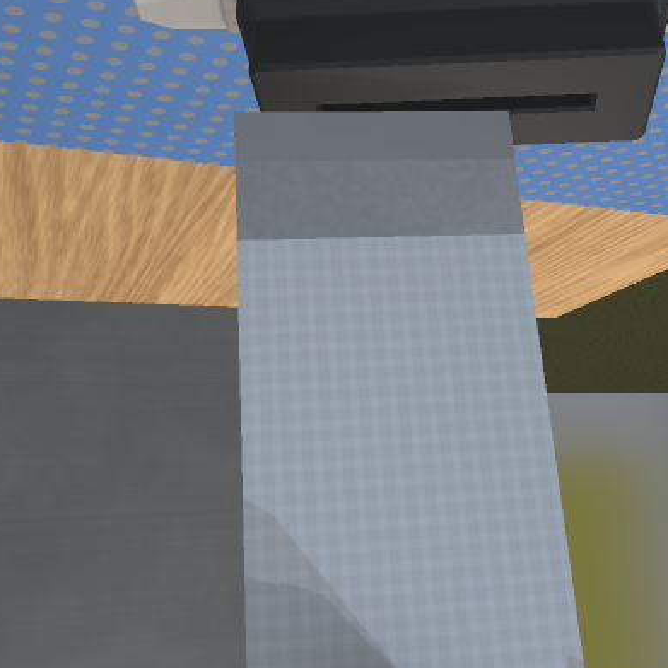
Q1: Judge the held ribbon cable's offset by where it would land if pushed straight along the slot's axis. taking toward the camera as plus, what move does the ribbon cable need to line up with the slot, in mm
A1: -4 mm
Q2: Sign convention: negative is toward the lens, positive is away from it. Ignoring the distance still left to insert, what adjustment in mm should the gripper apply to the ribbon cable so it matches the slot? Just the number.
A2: 4
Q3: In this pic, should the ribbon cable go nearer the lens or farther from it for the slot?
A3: Farther
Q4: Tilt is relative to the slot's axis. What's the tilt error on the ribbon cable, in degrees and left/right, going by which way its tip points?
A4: 4° left
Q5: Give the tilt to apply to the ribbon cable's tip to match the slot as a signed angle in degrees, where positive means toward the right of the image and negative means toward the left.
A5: +4°
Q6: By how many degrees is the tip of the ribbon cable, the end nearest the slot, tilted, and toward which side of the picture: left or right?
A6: 4° to the left
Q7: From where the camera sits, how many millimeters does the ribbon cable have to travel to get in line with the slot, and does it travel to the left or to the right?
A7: 6 mm, to the right
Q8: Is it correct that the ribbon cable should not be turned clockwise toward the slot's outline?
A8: Yes
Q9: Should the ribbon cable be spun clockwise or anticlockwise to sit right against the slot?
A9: anticlockwise
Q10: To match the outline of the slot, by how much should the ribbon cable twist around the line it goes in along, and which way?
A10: Anticlockwise, 12°.
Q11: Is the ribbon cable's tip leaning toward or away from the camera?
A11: It's leaning toward the camera.
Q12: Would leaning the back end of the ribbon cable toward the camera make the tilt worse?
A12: No
